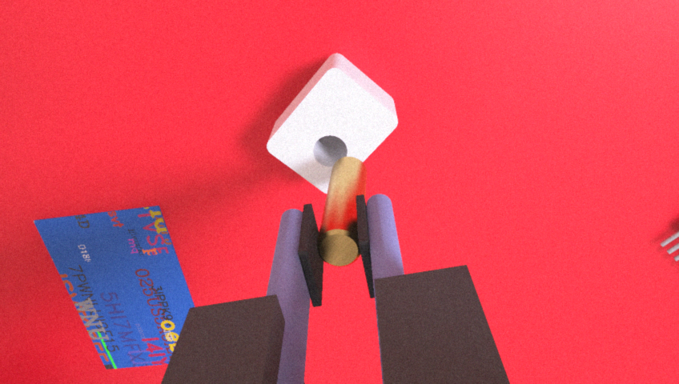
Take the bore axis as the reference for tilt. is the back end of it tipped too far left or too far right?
left
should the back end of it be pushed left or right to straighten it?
right
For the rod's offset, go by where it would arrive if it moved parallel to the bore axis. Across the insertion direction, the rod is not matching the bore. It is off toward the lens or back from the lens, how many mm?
Back from the lens, 2.6 mm.
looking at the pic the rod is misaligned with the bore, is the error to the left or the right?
to the right
